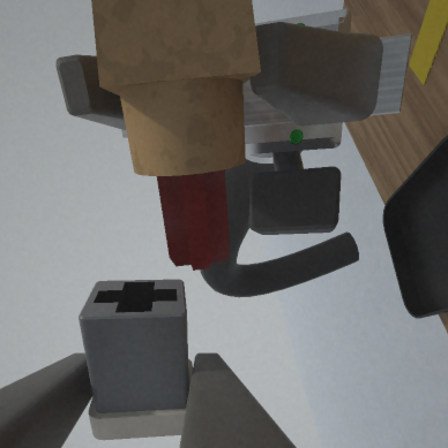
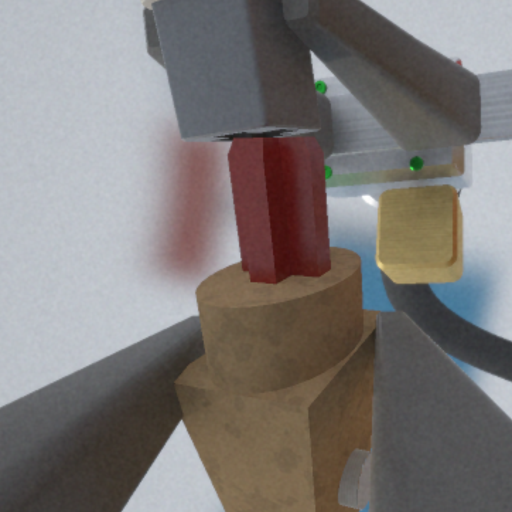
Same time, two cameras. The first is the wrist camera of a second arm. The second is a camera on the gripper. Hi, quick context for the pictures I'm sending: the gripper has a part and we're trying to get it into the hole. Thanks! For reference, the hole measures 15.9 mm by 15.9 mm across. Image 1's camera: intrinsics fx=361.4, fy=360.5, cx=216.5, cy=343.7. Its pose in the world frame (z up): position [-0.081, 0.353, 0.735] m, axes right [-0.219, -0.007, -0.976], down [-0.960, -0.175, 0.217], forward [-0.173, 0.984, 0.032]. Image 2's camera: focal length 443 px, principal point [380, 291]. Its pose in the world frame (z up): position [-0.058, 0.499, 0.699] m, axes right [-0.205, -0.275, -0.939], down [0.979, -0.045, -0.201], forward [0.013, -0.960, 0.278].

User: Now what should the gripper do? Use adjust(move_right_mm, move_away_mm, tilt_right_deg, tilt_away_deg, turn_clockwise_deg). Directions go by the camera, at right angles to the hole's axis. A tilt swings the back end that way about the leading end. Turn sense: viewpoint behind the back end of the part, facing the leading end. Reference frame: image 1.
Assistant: adjust(-14.0, -14.7, 6, 1, -2)
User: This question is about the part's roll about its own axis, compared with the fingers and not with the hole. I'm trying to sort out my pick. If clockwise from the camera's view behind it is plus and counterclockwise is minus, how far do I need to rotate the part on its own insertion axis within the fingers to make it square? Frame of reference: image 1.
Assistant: 19°
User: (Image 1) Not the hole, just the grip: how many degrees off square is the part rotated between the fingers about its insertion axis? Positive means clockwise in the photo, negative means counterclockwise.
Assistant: -19°
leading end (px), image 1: [200, 261]
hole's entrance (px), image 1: [136, 295]
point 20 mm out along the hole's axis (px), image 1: [126, 187]
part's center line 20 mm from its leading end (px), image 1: [190, 168]
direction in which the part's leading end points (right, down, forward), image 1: [0.08, 0.85, 0.52]
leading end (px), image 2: [273, 137]
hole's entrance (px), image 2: [255, 135]
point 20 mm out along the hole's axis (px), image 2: [274, 239]
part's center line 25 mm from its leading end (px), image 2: [289, 295]
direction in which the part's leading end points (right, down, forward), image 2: [-0.02, -0.94, -0.33]
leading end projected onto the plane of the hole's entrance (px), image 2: [271, 120]
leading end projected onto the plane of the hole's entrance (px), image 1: [200, 270]
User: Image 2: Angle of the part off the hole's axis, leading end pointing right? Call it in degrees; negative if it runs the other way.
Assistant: +4
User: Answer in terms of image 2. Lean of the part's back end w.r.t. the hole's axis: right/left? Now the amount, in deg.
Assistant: 4° left
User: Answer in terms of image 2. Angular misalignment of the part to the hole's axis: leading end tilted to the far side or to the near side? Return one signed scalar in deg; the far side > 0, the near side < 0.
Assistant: -5
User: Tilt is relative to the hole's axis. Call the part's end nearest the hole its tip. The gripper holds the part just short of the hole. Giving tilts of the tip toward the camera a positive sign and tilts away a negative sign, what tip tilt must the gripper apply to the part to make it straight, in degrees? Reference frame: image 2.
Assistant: -5°
